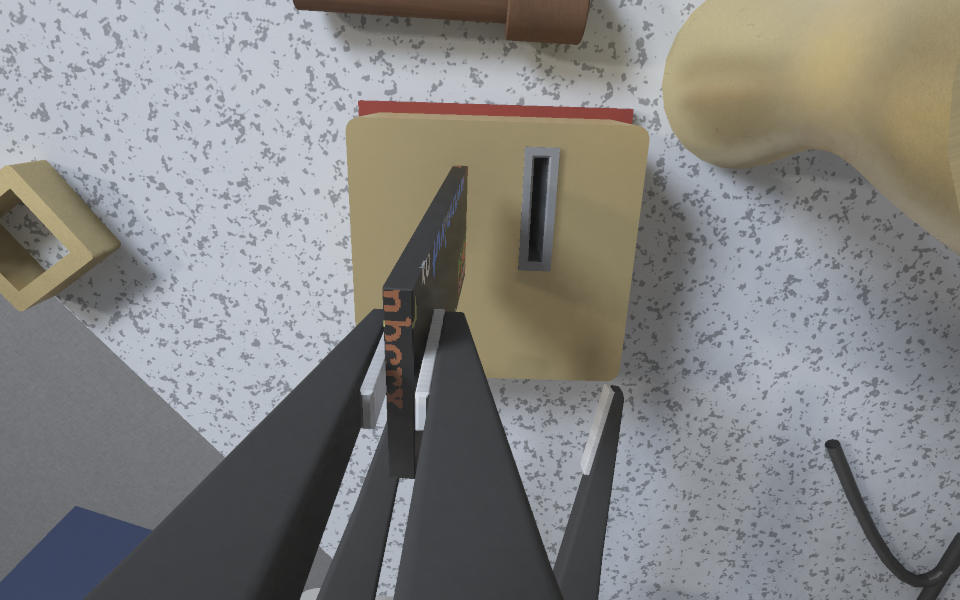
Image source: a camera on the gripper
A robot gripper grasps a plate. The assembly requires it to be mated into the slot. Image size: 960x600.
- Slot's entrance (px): (538, 211)
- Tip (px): (459, 221)
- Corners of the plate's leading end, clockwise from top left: (453, 165), (468, 165), (465, 274), (451, 273)
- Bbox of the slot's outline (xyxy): [528, 157, 549, 262]
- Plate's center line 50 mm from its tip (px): (435, 289)
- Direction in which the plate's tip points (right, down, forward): [0.06, -0.40, 0.91]
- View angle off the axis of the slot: 12.7°
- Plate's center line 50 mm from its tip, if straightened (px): (449, 275)
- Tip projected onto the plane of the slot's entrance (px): (461, 212)
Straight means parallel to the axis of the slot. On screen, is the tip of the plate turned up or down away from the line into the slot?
up
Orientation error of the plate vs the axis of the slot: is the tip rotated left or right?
Right
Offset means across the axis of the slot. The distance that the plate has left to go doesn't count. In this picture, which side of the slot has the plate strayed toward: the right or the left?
It has strayed toward the left.
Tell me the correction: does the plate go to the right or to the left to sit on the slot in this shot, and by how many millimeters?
To the right, 23.8 millimeters
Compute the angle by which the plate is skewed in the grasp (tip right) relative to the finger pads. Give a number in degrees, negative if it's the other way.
3.2
